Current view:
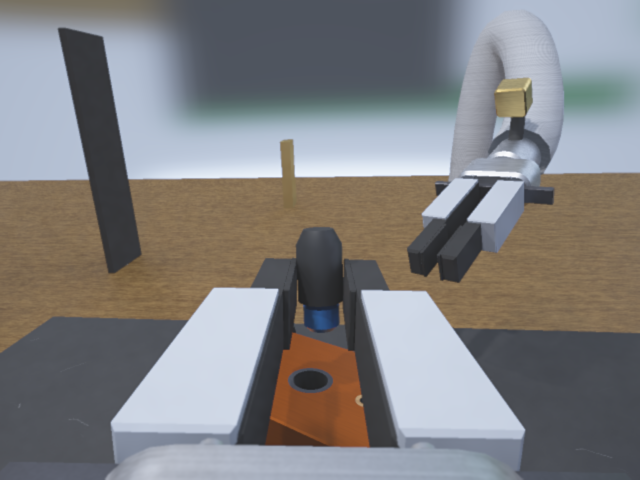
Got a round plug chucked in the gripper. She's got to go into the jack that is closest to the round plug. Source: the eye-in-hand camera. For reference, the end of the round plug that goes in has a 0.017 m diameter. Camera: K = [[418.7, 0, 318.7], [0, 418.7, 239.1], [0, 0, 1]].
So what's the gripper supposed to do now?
Tilt the round plug's back end 4 degrees right and 4 degrees toward the camera, pivoting on its leading end. Move the round plug 4.9 mm left and 4.8 mm away from the camera. Then slide it straight in.
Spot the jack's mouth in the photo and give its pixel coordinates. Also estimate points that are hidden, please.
[310, 380]
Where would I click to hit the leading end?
[322, 328]
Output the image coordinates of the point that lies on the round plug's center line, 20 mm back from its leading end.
[320, 287]
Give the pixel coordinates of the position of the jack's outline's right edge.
[328, 380]
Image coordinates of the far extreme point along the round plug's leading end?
[322, 323]
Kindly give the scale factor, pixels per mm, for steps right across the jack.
2.0
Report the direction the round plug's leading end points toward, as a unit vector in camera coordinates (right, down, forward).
[0.04, 0.99, 0.16]
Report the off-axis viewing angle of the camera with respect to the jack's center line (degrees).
58
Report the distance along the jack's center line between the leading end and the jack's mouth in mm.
30.3 mm
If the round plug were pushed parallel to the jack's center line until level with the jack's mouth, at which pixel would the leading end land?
[320, 385]
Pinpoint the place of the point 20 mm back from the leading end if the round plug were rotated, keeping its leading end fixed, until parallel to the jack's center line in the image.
[323, 288]
